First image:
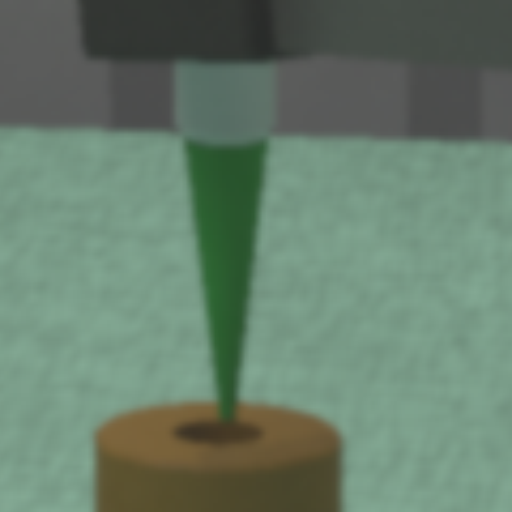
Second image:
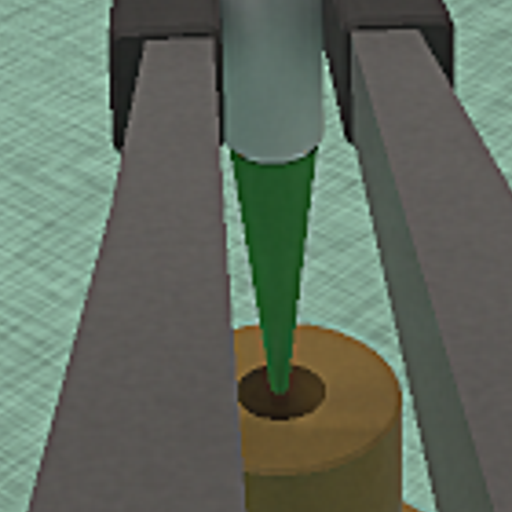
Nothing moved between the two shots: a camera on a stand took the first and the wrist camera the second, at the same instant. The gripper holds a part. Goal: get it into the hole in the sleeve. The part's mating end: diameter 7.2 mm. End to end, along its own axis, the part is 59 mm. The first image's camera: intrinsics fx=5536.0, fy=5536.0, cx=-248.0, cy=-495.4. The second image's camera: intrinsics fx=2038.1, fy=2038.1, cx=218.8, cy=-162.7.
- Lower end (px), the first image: (227, 418)
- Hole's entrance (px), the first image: (217, 432)
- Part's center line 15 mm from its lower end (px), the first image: (226, 241)
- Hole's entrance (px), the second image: (280, 391)
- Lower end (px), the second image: (279, 388)
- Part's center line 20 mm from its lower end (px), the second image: (274, 183)
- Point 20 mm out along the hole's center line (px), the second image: (275, 189)
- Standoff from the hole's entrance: 1.6 mm
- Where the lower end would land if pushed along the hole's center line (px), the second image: (279, 403)
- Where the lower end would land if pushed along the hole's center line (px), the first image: (227, 437)
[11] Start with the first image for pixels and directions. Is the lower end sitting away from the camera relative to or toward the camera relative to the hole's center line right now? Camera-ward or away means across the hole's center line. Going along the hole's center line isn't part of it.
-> Toward
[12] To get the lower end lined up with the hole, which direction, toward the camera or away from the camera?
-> Away
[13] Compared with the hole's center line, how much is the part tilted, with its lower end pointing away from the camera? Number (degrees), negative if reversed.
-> 0
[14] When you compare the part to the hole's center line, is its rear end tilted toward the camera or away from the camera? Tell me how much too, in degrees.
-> 0°
